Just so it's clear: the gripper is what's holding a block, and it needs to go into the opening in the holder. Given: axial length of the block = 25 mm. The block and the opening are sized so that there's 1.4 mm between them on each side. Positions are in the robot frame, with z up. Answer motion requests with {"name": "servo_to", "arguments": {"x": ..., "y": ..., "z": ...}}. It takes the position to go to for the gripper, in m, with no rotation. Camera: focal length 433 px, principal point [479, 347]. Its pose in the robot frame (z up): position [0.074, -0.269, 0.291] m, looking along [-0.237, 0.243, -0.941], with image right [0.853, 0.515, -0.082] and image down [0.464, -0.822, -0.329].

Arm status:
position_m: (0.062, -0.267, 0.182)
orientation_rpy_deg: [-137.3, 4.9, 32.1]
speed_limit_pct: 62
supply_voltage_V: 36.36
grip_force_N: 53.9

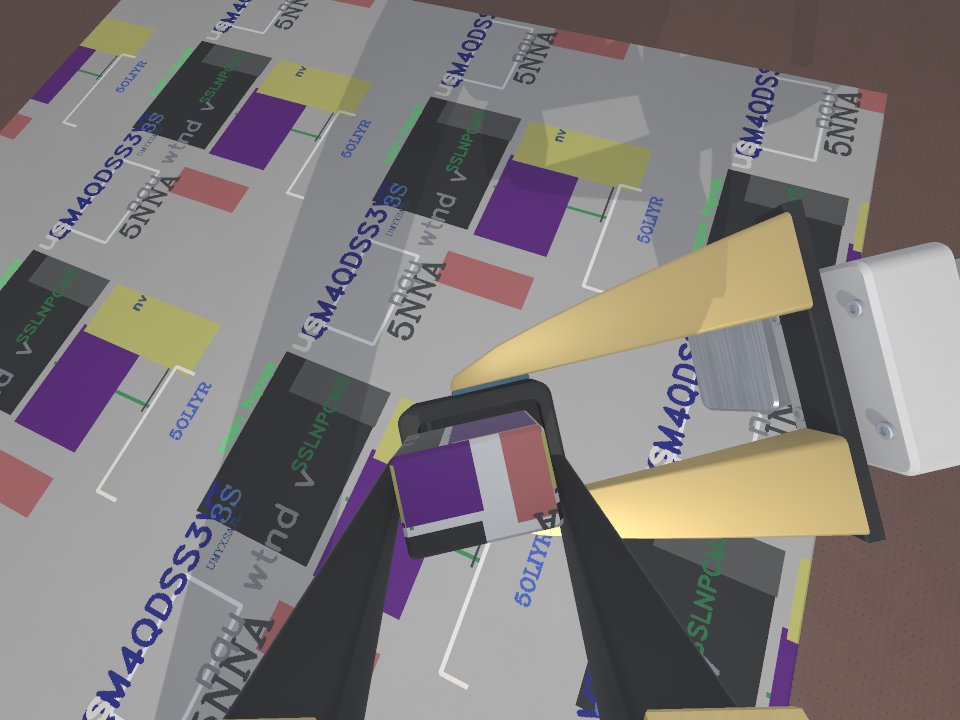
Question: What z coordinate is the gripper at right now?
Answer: 0.182
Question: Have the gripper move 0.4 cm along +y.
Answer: {"name": "servo_to", "arguments": {"x": 0.062, "y": -0.263, "z": 0.182}}
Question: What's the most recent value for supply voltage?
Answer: 36.36 V
